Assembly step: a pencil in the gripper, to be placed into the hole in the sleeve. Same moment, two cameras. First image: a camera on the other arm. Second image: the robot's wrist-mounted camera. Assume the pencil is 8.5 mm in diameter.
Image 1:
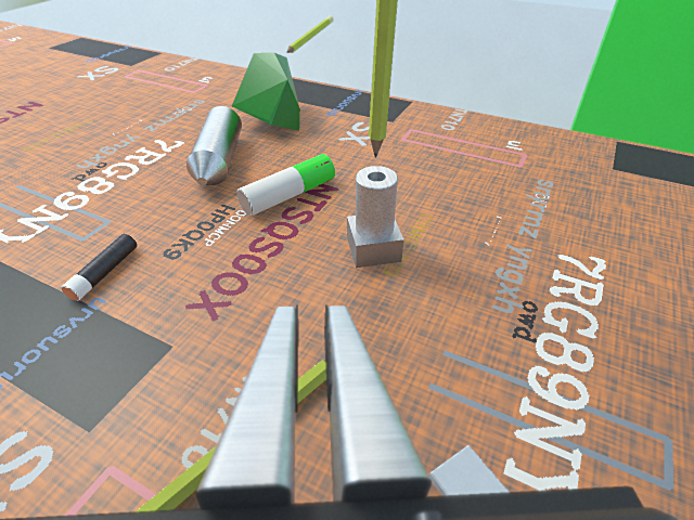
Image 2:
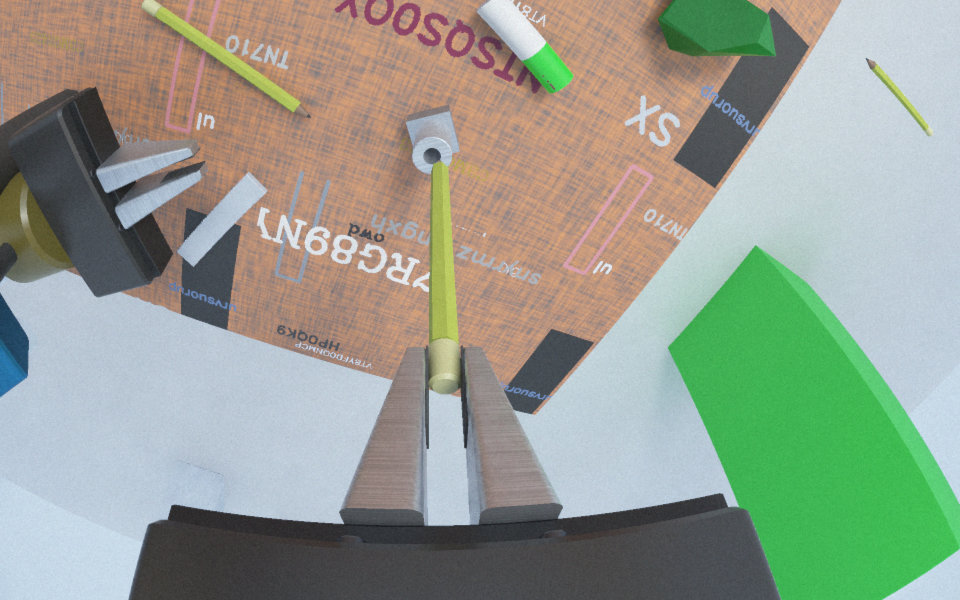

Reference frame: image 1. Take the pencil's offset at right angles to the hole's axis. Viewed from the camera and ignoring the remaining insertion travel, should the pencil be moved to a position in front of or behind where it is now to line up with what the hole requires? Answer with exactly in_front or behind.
in_front
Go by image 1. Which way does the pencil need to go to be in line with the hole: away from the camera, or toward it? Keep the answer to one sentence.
It needs to go toward the camera.
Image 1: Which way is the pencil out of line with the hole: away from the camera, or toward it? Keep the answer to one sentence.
It is out of line away from the camera.
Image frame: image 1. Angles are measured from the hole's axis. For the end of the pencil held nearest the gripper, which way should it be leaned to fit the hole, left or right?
left
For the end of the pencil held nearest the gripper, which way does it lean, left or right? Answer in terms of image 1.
right
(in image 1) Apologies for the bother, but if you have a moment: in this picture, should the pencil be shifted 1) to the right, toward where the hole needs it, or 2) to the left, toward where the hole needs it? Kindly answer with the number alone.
1
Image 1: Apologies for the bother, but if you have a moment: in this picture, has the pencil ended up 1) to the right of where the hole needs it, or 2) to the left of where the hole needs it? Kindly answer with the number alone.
2
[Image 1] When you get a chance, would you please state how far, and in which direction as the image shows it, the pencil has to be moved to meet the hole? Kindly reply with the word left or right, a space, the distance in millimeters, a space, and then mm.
right 1.0 mm
